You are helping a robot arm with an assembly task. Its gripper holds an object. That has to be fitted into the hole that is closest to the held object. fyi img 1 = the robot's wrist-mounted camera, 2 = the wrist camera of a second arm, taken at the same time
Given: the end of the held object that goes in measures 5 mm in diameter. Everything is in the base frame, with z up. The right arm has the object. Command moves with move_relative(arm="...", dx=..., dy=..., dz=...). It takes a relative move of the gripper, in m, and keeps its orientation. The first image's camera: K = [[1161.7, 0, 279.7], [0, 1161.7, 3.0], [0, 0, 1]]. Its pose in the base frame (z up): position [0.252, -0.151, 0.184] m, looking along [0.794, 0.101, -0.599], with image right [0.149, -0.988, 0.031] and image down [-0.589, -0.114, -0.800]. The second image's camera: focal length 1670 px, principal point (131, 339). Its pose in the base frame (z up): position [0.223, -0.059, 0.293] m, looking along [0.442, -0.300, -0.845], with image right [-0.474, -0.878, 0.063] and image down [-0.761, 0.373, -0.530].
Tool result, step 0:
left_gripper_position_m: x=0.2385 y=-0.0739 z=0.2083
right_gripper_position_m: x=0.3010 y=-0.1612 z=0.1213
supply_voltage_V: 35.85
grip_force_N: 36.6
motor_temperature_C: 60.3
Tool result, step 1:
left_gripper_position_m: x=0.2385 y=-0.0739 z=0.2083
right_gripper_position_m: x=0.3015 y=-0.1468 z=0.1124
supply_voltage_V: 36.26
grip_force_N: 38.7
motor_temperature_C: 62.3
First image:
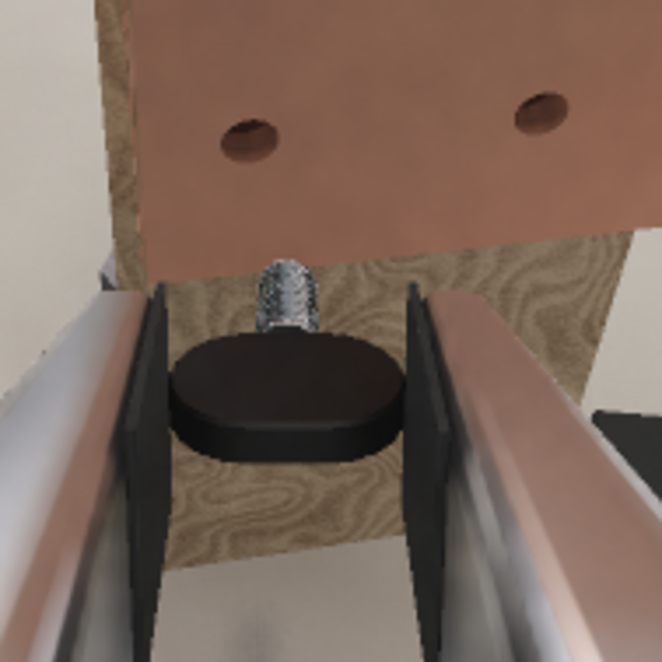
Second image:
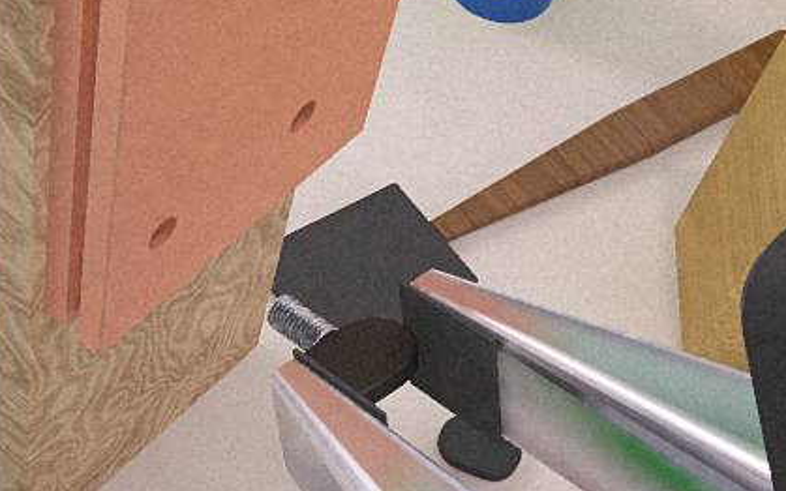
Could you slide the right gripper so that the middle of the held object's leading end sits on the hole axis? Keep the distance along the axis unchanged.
move_relative(arm="right", dx=0.0000, dy=-0.0001, dz=-0.0036)

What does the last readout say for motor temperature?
62.3 C

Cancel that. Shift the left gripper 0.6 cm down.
move_relative(arm="left", dx=0.0000, dy=0.0000, dz=-0.0060)
